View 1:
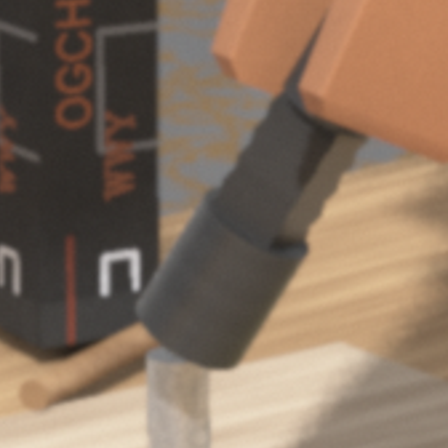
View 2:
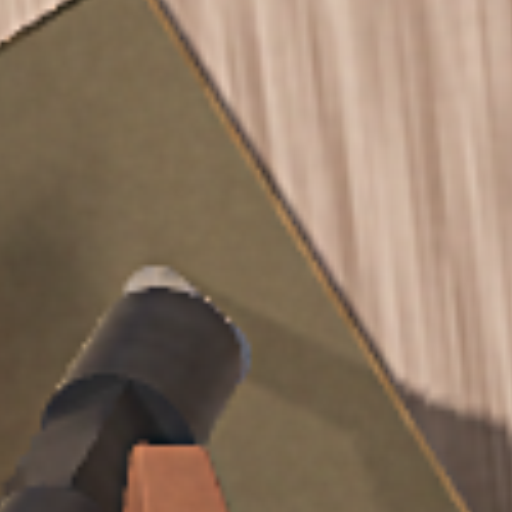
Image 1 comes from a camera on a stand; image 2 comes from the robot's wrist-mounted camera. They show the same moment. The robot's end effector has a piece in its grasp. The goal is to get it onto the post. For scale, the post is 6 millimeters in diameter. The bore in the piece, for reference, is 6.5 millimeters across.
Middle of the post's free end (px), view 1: (178, 354)
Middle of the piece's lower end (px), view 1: (187, 336)
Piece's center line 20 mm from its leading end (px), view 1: (290, 168)
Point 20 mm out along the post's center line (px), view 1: (177, 153)
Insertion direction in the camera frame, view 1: [-0.03, 0.98, 0.20]
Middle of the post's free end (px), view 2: (211, 357)
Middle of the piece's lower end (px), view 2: (169, 352)
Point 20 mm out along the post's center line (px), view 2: (251, 400)
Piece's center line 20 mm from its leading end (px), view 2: (90, 491)
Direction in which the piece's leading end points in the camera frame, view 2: [0.38, -0.50, 0.78]
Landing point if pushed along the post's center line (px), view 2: (164, 346)
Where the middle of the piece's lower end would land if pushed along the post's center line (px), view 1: (187, 365)

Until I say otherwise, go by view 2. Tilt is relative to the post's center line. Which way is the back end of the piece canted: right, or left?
It's canted left.

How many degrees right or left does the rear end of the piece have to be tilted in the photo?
21° right.

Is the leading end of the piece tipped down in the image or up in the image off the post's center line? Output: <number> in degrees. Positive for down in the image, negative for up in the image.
-21

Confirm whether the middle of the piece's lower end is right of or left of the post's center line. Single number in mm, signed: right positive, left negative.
-4

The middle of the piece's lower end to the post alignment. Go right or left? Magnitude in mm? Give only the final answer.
Right, 4 mm

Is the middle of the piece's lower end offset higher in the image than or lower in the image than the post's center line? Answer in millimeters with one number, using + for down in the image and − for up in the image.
-1
